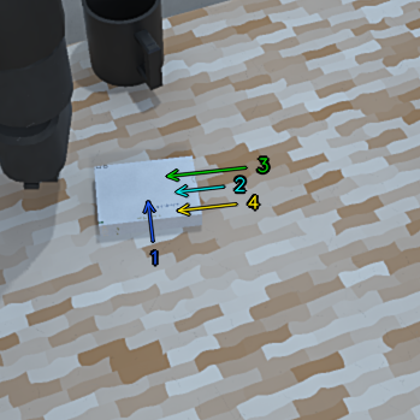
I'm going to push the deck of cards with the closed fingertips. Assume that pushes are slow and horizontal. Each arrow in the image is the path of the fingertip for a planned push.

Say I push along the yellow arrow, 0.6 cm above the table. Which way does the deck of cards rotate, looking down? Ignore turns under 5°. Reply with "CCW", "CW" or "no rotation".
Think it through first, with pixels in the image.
The push goes from [236, 204] to [178, 210].
In the image, it goes mostly left.
The center of mass is at [147, 195].
The push's line passes below the center of mass.
Pushing left, below the center of mass, turns it clockwise.
Answer: CW
